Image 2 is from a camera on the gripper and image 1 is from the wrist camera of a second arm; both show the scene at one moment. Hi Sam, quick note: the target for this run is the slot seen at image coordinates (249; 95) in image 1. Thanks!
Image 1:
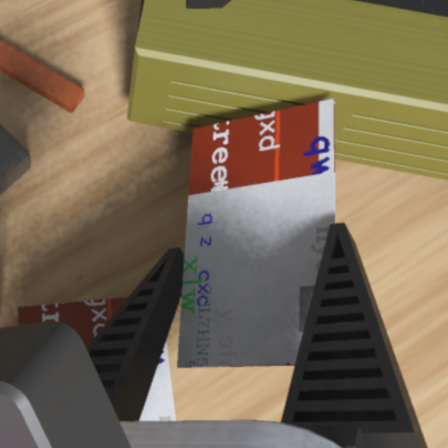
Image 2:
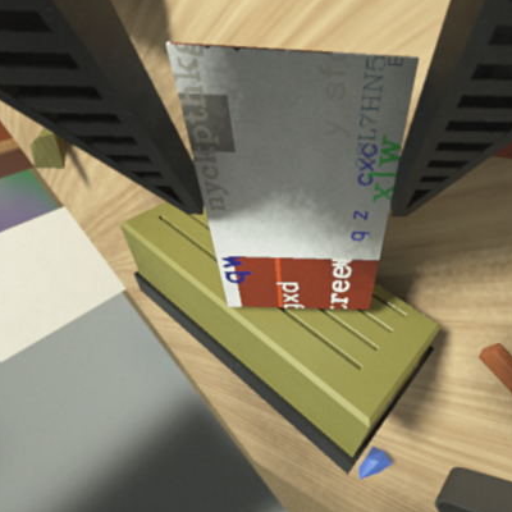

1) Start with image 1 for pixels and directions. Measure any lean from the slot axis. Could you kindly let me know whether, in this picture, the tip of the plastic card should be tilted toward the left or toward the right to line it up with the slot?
The tip should be tilted toward the right.

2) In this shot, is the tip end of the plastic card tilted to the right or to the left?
It's tilted to the left.

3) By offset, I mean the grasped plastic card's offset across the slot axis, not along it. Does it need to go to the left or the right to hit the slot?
left

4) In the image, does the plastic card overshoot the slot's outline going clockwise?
No.

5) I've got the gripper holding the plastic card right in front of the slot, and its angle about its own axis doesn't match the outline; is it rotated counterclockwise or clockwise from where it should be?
It's rotated 39° counterclockwise from where it should be.

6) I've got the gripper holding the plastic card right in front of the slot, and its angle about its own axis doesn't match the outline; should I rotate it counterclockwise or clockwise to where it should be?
Rotate it 39° clockwise.

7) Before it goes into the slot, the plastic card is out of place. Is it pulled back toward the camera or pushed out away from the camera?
Pushed out
